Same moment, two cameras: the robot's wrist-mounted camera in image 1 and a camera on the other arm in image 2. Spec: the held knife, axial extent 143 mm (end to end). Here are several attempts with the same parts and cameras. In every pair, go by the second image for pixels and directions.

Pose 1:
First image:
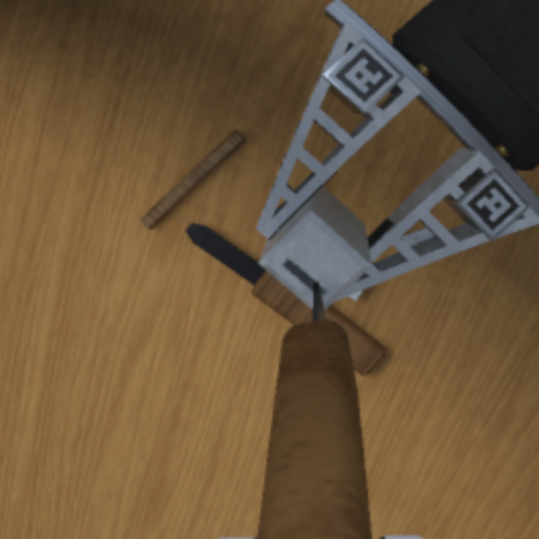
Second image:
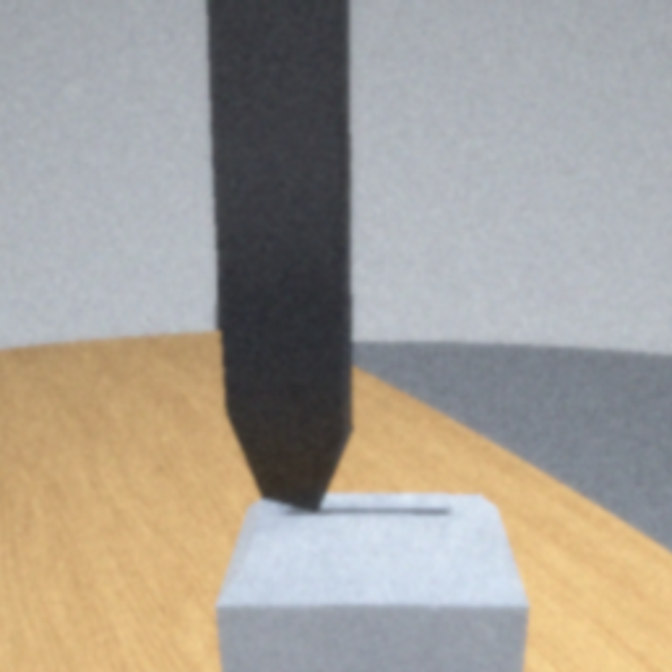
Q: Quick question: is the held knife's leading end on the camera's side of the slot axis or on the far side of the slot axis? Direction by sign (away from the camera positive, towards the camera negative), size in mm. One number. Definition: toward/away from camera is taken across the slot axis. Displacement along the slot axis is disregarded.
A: 1
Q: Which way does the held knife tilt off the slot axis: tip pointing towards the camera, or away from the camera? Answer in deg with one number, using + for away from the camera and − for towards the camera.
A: 1
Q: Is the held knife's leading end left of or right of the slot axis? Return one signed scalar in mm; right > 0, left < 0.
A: -7
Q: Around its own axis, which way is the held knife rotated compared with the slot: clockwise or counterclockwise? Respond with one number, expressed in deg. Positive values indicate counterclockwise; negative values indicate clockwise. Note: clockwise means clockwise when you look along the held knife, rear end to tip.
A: -36

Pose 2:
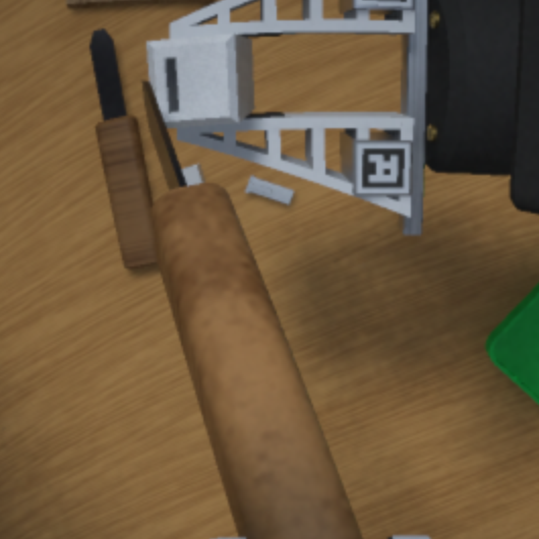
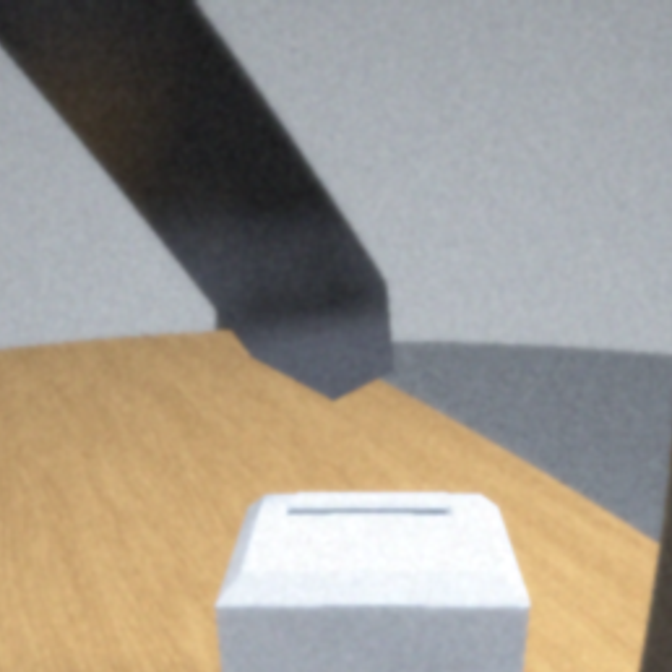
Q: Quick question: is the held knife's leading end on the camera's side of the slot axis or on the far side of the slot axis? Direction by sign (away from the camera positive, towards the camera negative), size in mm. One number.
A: 5
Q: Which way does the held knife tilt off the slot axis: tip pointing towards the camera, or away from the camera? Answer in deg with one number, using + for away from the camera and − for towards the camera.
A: 19
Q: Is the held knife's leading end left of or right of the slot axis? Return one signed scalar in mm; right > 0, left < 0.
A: 0
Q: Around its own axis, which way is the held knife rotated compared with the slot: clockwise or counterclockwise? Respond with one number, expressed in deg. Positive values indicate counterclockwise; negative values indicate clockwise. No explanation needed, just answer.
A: 0

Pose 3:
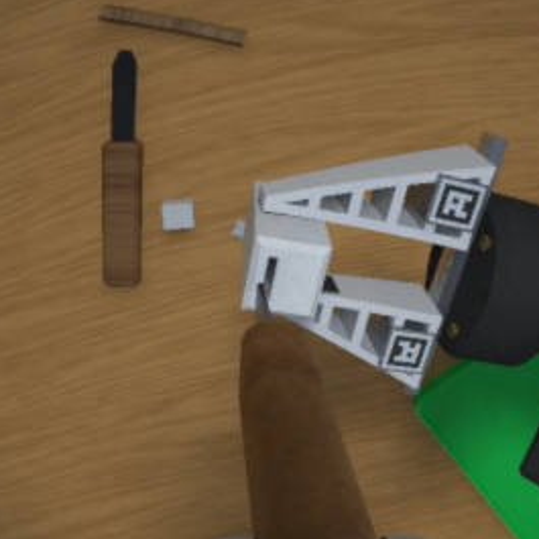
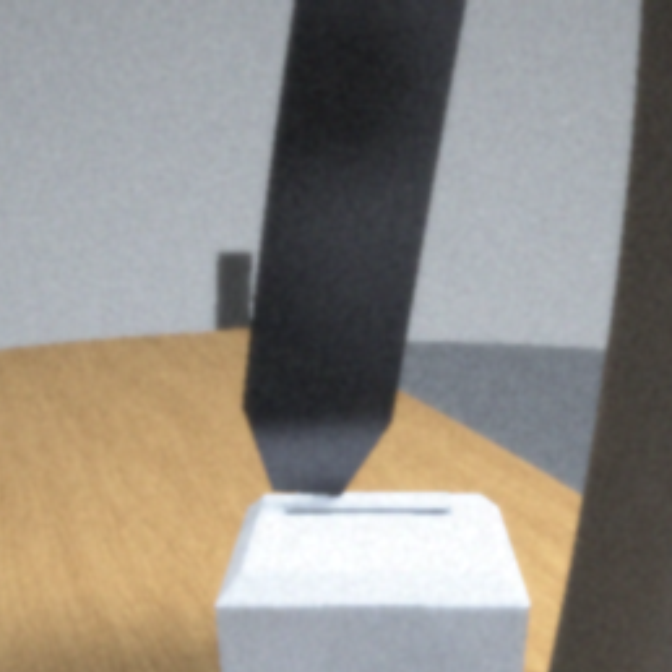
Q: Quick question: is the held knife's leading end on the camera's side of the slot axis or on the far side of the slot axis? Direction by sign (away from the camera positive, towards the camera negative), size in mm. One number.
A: 3
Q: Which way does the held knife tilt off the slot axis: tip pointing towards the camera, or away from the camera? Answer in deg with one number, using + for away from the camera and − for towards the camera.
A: 2
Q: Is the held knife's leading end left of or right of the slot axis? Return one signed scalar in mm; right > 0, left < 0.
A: -5
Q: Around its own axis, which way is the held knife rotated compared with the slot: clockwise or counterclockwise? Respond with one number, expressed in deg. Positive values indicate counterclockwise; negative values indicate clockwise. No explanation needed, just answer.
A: 6

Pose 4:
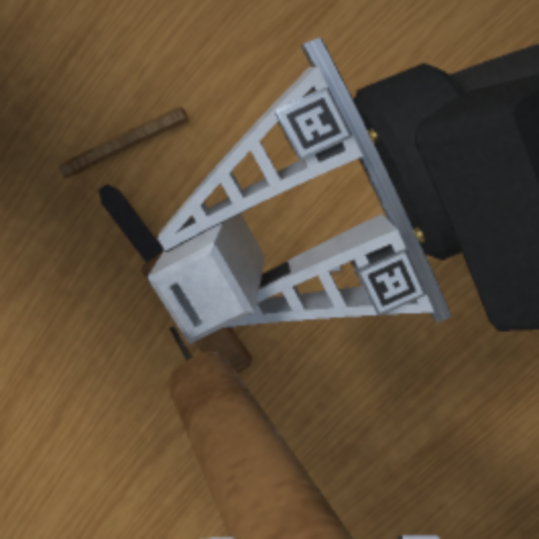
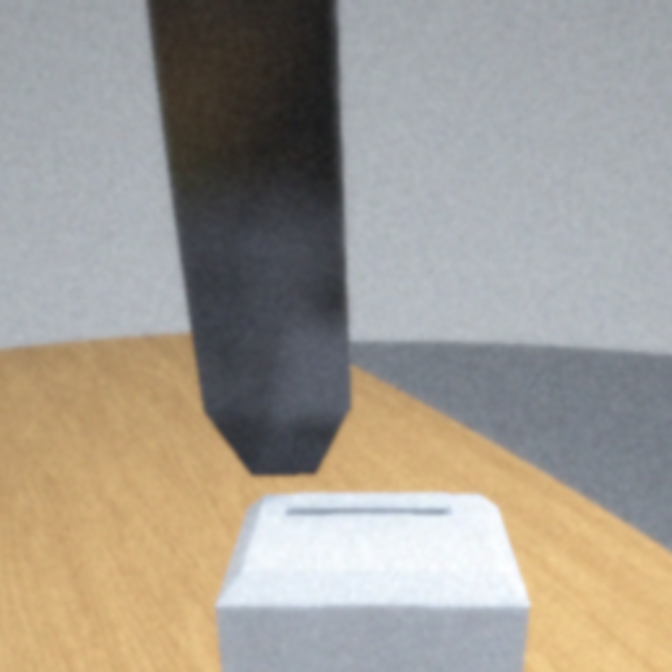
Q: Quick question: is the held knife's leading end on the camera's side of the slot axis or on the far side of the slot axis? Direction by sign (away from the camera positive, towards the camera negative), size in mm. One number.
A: 7
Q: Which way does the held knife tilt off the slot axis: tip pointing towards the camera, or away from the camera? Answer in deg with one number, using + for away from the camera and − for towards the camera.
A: 19
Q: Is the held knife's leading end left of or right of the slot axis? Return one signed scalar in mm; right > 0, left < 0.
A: -7
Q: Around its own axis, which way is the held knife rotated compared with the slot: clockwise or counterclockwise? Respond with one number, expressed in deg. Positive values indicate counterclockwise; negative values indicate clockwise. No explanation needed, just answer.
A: -1

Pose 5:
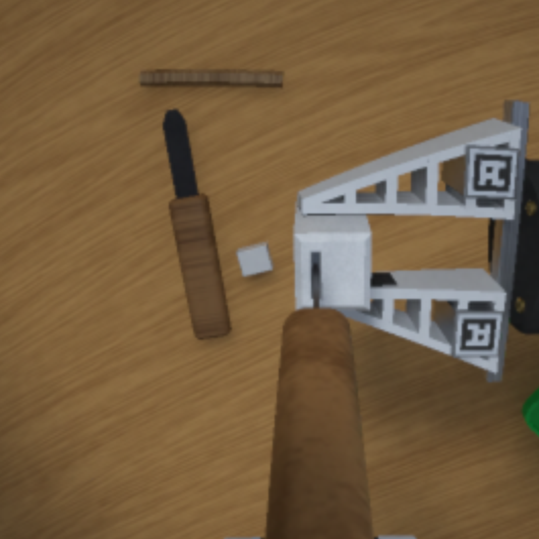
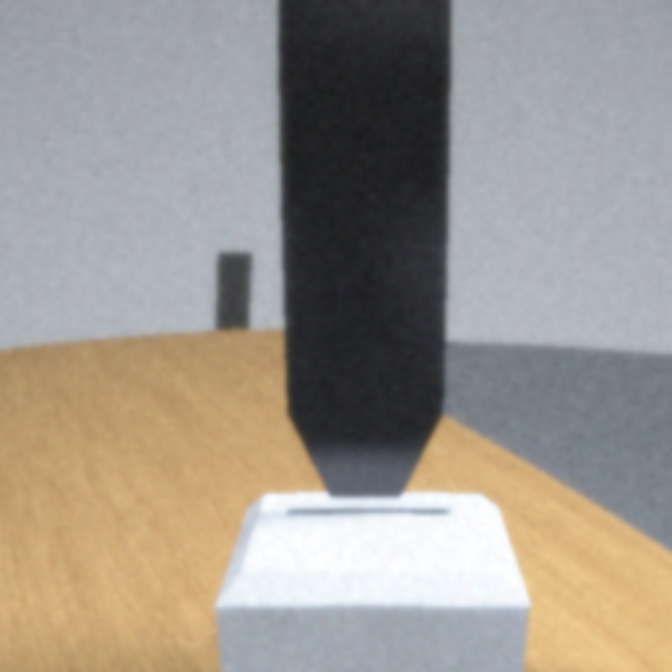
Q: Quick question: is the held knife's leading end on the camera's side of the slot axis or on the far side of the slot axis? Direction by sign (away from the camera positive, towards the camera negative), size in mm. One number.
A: 0
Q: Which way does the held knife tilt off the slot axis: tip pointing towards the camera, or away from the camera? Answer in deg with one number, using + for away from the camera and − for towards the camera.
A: 0
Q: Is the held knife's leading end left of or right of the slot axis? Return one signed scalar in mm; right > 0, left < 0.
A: 0
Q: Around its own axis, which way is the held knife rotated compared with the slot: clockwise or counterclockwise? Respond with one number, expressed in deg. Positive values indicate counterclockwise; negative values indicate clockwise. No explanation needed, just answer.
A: 0

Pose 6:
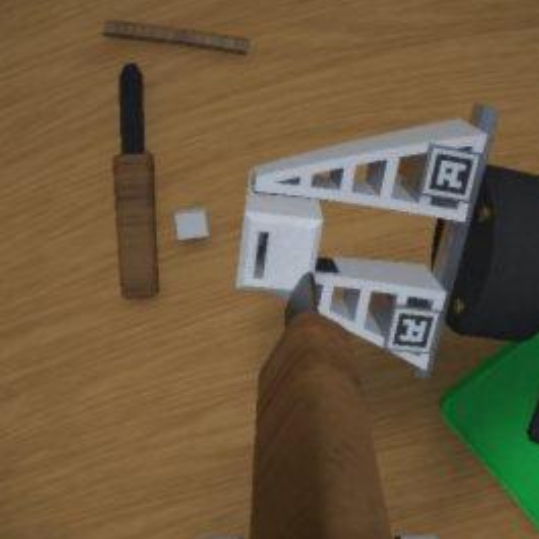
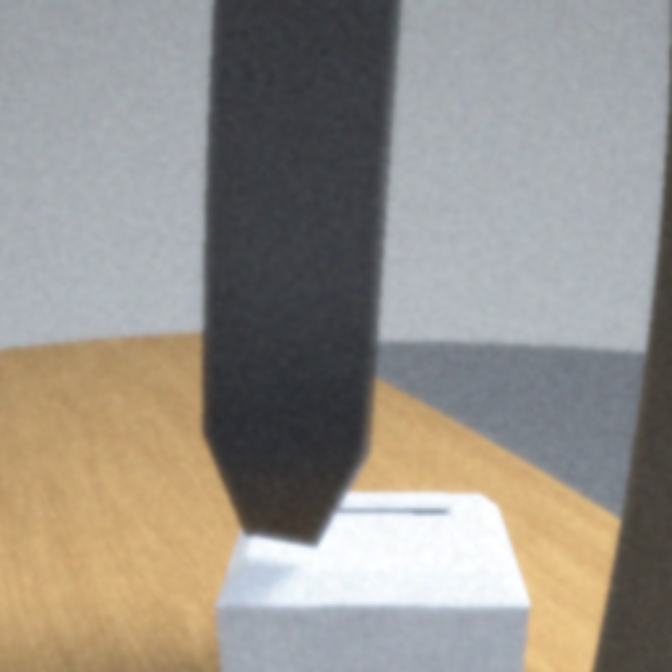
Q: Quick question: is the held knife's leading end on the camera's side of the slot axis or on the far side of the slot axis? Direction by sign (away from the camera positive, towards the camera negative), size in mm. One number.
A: -11
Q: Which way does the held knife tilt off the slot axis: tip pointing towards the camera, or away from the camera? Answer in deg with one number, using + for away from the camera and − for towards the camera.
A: -1
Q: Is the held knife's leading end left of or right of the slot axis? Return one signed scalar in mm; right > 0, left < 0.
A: -7
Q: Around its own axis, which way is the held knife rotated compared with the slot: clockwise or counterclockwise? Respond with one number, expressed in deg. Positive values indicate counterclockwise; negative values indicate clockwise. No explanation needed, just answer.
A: -22
